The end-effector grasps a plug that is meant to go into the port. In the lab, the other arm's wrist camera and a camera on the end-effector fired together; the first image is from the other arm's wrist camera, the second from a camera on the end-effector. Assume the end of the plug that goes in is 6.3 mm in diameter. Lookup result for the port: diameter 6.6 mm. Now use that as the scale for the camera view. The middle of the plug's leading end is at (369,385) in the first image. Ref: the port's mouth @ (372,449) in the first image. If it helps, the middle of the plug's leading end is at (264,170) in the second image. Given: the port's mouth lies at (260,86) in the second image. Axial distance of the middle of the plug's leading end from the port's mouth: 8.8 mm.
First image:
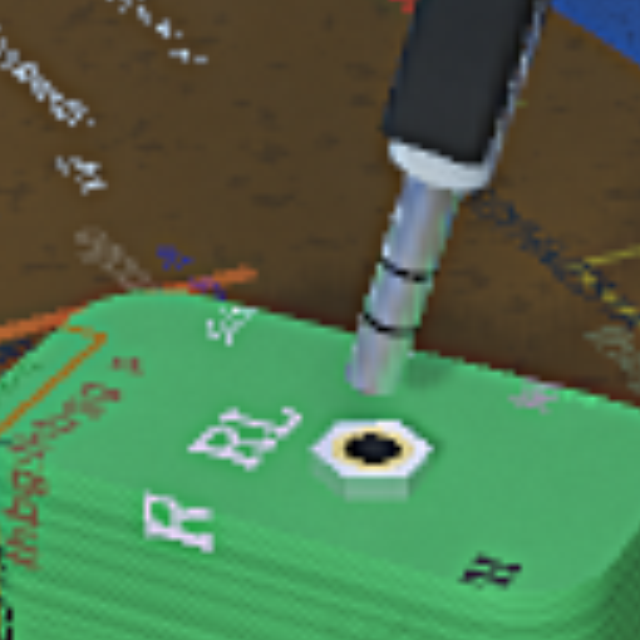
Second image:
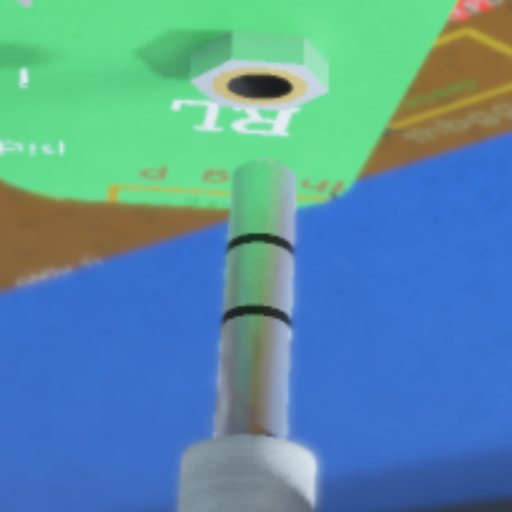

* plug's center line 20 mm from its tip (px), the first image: (416,238)
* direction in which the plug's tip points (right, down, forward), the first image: [-0.22, 0.77, 0.60]
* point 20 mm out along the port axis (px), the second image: (255,280)
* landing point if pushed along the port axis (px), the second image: (266,87)
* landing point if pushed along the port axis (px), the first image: (367,451)
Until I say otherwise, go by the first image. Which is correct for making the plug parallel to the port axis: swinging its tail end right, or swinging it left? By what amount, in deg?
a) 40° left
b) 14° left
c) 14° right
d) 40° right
b
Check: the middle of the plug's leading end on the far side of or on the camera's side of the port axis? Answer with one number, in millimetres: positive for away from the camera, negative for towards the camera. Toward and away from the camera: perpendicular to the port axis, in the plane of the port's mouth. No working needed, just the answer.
-0.5
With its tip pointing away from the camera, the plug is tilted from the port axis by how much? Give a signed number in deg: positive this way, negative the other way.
3
